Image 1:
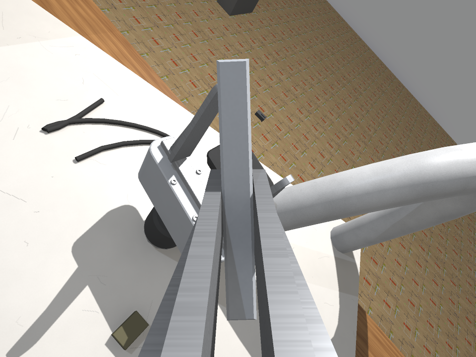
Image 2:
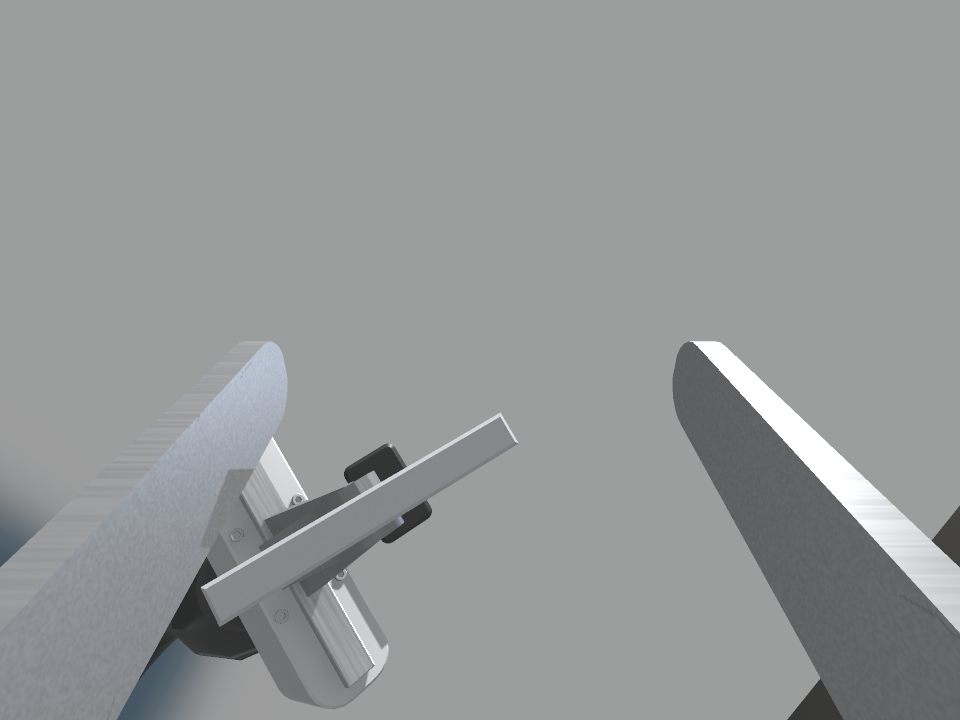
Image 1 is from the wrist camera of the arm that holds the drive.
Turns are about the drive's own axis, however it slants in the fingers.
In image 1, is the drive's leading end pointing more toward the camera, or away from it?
away
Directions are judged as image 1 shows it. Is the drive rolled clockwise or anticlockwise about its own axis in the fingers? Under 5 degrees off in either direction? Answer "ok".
ok
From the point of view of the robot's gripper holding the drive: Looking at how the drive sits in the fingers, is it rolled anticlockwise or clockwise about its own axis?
anticlockwise
